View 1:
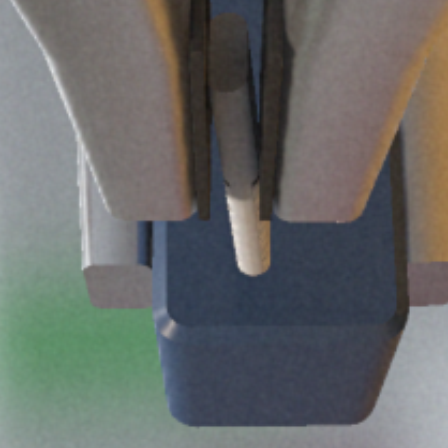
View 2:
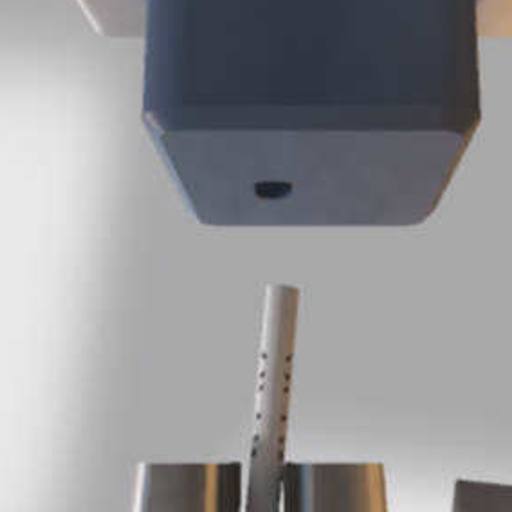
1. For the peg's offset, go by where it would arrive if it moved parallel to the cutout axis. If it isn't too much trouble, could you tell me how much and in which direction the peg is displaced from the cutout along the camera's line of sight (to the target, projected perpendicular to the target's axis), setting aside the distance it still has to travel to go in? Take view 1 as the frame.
11.2 mm toward the camera

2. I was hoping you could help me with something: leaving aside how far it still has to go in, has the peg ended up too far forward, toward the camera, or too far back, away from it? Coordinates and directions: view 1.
forward

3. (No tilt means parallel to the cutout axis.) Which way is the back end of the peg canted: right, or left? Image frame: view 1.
It's canted left.

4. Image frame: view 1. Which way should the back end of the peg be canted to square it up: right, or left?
It should be canted right.

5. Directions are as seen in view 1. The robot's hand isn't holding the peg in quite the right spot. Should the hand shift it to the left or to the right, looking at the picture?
It should shift it to the left.

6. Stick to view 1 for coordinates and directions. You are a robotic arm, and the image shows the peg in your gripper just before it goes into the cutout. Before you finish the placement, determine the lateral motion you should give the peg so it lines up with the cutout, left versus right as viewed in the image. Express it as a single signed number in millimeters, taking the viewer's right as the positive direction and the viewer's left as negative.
-1.1 mm

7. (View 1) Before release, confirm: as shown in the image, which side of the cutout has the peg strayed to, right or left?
Right

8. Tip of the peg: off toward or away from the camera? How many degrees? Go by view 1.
Toward, 7°

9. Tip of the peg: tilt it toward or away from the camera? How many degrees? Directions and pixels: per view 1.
Away, 7°

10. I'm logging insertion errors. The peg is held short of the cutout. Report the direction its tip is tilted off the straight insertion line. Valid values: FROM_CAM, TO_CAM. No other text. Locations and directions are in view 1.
TO_CAM
